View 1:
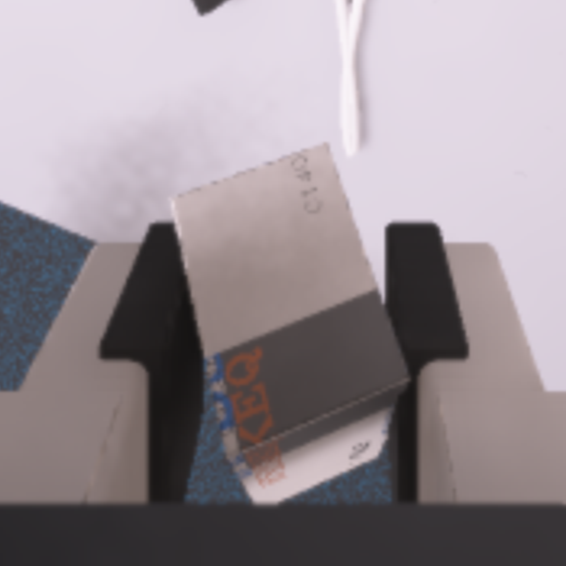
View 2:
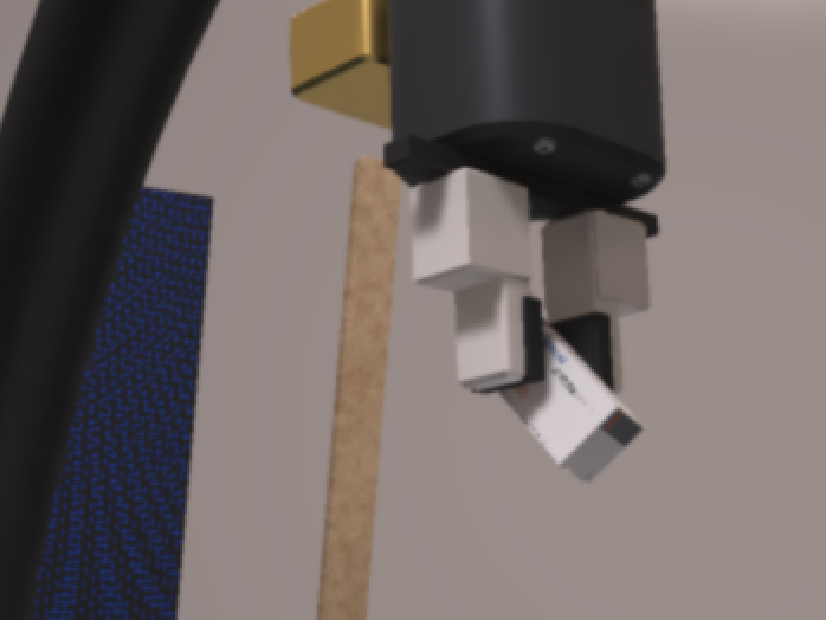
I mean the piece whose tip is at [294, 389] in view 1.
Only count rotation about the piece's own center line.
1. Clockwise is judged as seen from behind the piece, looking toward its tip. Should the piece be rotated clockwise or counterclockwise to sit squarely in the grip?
clockwise

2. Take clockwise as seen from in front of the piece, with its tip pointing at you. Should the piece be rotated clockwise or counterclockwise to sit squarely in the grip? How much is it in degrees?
counterclockwise, 20 degrees

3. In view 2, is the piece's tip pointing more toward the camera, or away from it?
toward

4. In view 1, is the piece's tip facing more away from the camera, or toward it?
away
